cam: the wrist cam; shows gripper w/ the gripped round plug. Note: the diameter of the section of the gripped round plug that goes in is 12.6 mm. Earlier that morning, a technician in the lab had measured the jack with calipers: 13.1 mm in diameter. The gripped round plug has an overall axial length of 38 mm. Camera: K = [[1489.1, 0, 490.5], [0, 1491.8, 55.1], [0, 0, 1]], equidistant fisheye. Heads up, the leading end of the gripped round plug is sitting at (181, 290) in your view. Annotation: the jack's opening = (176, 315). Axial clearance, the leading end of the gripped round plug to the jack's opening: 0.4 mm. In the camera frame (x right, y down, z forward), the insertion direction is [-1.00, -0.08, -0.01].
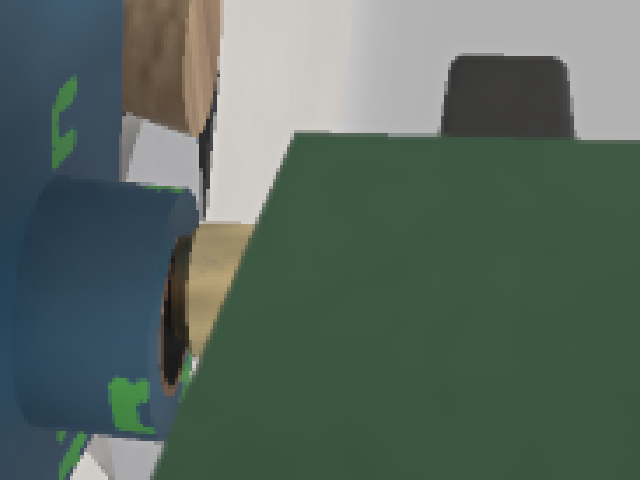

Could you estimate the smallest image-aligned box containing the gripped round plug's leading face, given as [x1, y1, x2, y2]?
[170, 241, 191, 338]
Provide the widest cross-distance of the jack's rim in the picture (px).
142 px
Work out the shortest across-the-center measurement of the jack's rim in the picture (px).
26 px
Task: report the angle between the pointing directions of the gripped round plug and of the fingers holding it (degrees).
90°
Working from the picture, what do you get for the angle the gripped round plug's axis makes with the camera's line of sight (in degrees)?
78°
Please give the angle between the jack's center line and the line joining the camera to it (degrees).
79°
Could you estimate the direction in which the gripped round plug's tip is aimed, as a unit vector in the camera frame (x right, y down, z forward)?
[-1.00, -0.03, 0.01]
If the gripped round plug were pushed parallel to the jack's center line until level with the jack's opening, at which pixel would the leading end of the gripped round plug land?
(177, 289)
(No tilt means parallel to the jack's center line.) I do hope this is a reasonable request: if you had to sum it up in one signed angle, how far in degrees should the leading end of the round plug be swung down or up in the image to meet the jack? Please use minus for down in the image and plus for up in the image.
+3°
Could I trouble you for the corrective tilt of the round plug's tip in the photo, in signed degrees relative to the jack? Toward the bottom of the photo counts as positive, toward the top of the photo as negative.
-3°
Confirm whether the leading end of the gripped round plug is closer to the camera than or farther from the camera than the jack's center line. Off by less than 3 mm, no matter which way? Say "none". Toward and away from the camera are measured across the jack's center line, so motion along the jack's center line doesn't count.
none
